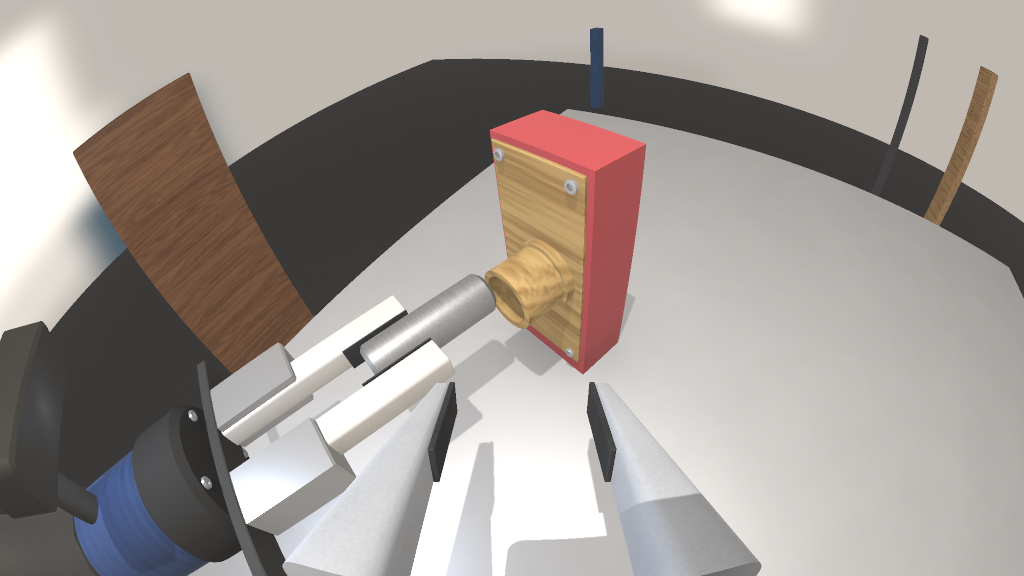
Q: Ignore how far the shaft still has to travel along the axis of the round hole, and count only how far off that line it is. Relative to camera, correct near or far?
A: Near

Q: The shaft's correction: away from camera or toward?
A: Toward the camera.

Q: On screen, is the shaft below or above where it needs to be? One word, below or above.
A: above

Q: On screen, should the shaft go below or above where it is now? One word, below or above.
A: below

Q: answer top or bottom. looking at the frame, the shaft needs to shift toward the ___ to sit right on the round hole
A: bottom
